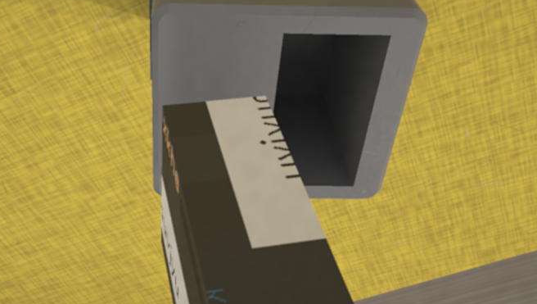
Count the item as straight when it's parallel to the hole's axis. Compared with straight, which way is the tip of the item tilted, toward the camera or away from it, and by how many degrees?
Toward the camera, 7°

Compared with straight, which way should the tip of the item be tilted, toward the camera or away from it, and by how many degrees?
Away from the camera, 7°

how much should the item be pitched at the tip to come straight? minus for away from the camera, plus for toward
-7°

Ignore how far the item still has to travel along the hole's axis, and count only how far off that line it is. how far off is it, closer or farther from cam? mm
closer, 5.9 mm

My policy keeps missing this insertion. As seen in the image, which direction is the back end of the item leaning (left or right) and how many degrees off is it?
Right, 8 degrees

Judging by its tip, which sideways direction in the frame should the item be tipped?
Right

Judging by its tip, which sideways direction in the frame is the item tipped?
Left

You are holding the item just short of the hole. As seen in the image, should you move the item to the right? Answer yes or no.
Yes

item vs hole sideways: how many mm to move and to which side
24.2 mm, right
